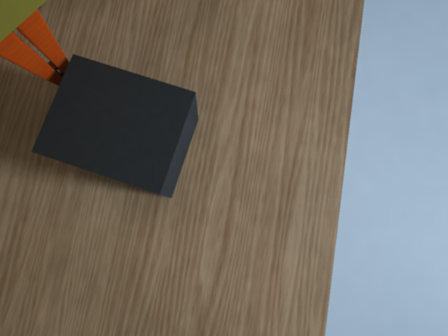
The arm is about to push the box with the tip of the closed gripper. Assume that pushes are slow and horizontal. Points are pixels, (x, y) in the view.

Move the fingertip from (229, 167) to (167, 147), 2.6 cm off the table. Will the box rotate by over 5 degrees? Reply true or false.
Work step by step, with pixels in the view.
In the view, it goes mostly left.
The center of mass is at (127, 133).
The push's line passes through the center of mass.
Pushing left, through the center of mass, slides it with almost no turn.
Answer: false
